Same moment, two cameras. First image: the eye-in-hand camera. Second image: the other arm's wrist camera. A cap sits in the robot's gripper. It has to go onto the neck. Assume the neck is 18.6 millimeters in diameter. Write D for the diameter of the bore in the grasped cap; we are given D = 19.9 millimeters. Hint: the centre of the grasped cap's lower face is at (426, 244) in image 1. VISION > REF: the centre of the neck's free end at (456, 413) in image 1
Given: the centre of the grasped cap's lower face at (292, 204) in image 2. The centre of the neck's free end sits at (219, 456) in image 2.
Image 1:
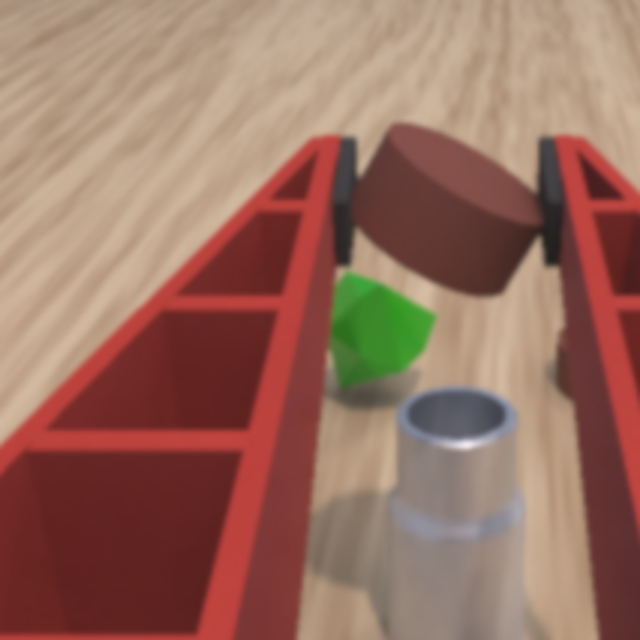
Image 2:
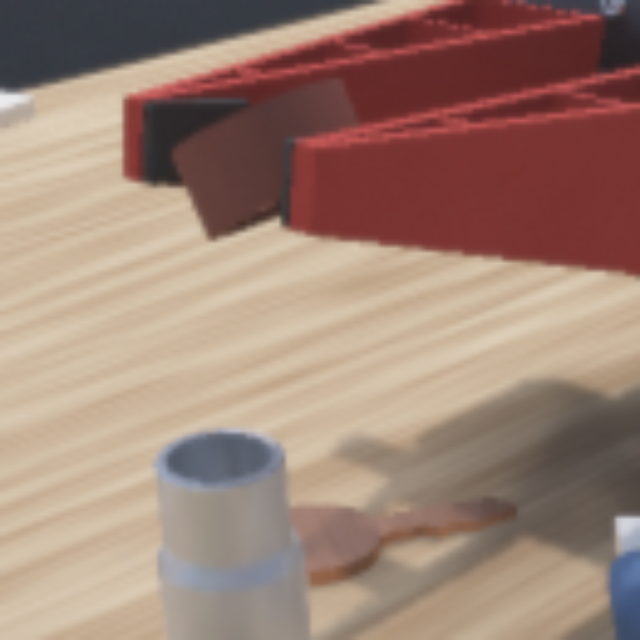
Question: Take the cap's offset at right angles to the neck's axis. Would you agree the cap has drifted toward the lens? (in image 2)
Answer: No

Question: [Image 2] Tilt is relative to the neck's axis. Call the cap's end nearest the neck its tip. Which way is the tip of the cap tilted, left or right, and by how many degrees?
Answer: Right, 18.3 degrees

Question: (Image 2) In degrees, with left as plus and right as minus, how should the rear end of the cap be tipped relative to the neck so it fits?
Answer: -18.3°

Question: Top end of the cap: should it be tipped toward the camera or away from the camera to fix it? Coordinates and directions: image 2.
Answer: toward

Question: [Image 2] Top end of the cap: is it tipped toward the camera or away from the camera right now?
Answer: away

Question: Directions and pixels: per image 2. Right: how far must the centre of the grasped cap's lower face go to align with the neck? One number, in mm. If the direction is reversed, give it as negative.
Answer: -13
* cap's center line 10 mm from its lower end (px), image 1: (463, 182)
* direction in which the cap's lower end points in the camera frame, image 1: [-0.49, 0.83, 0.29]
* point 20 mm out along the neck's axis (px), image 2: (204, 321)
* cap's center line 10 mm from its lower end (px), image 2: (261, 130)
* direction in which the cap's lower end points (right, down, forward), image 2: [0.38, 0.89, 0.24]
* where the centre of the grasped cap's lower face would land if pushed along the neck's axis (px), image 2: (309, 432)
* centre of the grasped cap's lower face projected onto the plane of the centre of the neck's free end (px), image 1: (427, 460)
